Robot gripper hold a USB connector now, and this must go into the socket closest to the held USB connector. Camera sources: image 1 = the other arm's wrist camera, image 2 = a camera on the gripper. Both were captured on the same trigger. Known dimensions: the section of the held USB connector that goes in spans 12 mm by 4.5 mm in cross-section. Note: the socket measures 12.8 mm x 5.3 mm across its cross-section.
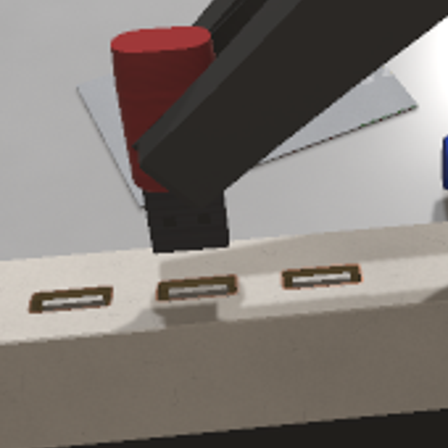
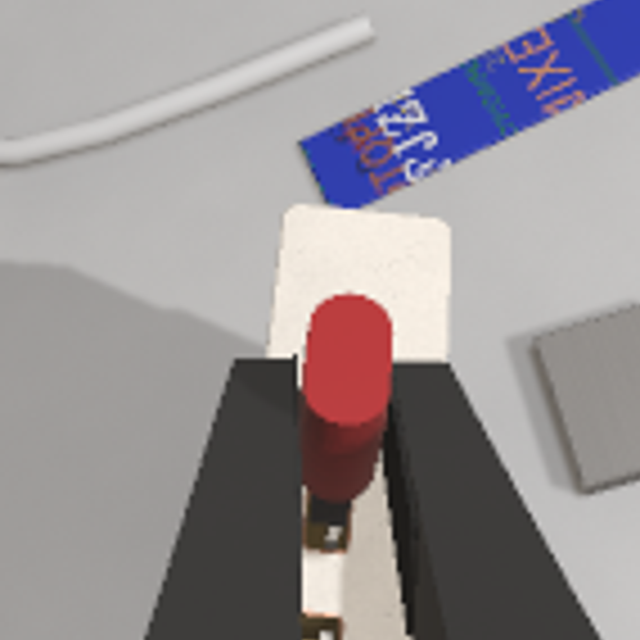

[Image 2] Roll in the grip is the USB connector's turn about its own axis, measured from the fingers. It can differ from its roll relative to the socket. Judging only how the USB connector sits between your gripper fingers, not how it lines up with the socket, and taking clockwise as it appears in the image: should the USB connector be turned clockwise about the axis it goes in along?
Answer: No
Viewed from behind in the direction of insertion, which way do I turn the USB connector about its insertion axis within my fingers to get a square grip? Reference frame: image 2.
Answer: Anticlockwise
